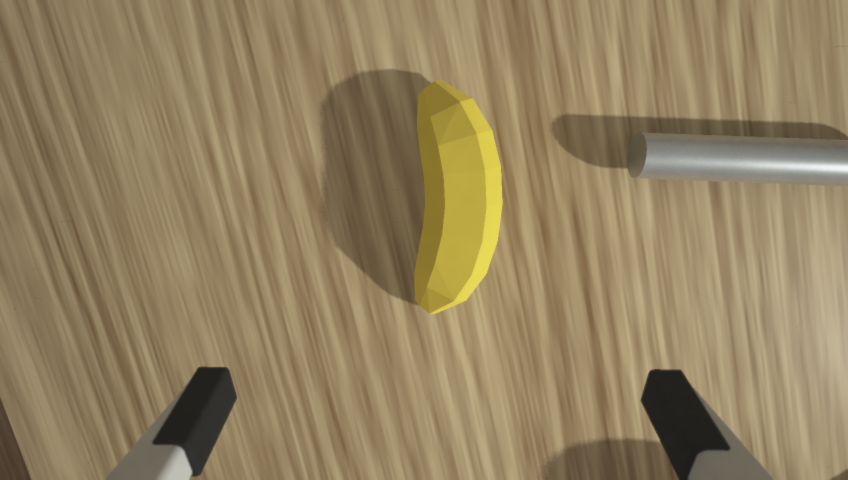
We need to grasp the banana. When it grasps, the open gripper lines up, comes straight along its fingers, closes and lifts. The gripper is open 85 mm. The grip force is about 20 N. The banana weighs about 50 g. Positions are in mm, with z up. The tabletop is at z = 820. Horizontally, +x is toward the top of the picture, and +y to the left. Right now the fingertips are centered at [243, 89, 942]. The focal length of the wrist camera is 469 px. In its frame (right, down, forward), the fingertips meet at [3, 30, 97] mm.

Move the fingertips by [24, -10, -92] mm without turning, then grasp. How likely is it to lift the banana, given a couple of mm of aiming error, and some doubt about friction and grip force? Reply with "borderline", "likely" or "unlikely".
borderline
